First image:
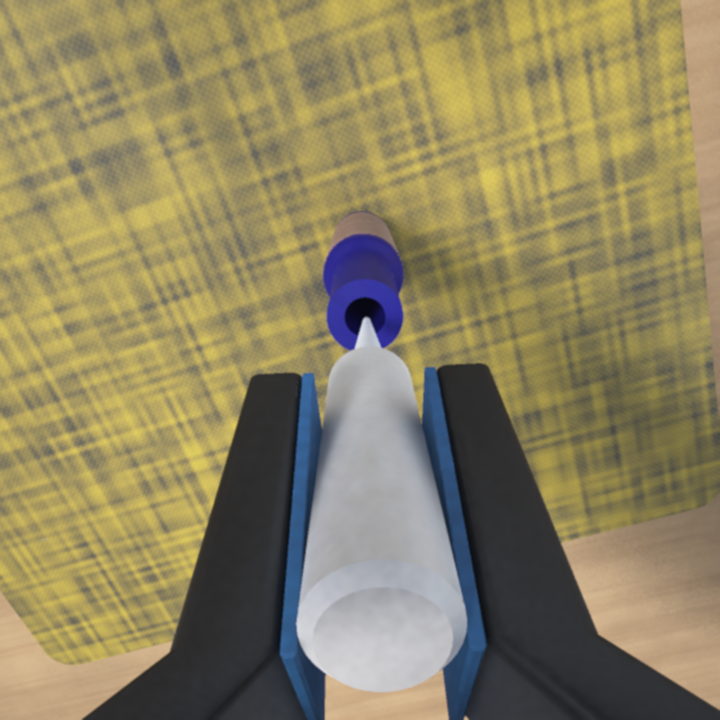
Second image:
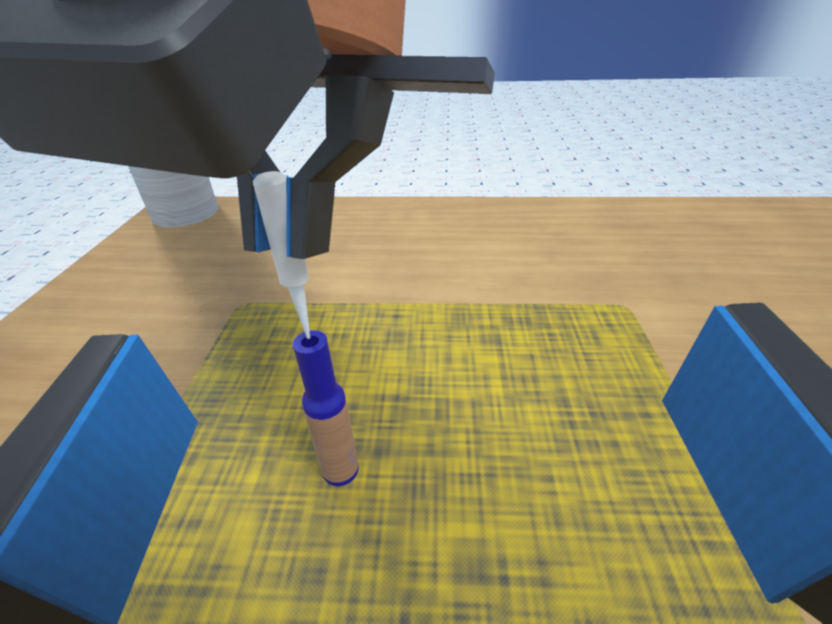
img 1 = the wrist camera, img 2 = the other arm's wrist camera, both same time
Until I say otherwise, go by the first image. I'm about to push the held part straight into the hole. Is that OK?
Yes. It's lined up and straight, so guide it straight in.
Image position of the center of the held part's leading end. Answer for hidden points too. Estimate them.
(366, 320)
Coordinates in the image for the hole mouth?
(364, 317)
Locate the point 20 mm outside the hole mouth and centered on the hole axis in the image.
(366, 358)
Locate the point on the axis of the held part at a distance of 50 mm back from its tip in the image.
(375, 497)
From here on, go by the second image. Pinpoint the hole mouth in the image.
(309, 341)
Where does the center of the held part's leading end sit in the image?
(308, 337)
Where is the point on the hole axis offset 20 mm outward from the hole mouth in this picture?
(300, 300)
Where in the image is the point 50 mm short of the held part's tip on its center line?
(279, 219)
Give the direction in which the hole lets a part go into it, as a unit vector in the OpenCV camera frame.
[0.03, 0.78, 0.62]
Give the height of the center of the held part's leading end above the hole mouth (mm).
2.0 mm
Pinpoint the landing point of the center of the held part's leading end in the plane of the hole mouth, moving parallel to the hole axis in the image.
(309, 341)
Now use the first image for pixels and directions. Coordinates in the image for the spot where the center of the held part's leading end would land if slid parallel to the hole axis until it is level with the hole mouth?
(366, 317)
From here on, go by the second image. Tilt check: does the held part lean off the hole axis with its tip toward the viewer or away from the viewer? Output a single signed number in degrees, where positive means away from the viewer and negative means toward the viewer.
0
